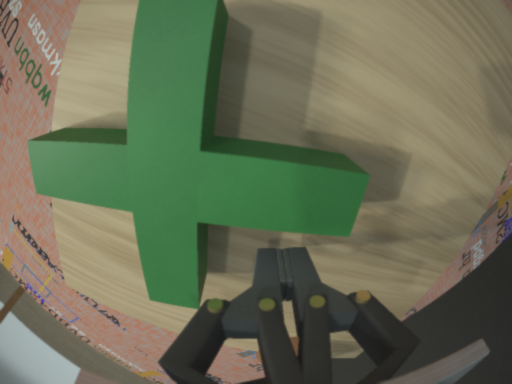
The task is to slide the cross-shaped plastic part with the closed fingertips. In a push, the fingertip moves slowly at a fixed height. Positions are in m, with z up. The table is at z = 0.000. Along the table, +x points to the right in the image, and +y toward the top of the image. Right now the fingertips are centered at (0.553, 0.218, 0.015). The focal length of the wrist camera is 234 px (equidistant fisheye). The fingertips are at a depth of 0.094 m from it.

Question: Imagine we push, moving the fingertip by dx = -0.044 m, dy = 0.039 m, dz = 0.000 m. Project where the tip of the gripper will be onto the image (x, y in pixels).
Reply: (160, 169)

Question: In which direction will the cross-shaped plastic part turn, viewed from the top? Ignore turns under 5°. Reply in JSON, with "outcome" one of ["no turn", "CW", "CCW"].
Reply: {"outcome": "no turn"}

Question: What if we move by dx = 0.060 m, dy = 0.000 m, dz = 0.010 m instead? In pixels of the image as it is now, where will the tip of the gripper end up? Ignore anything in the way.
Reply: (412, 262)

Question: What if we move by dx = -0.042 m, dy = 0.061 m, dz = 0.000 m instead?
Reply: (158, 105)

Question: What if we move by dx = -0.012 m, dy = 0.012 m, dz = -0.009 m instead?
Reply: (251, 222)

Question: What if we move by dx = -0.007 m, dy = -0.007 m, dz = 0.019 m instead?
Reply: (266, 305)

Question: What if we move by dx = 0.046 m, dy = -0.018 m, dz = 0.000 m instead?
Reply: (369, 280)
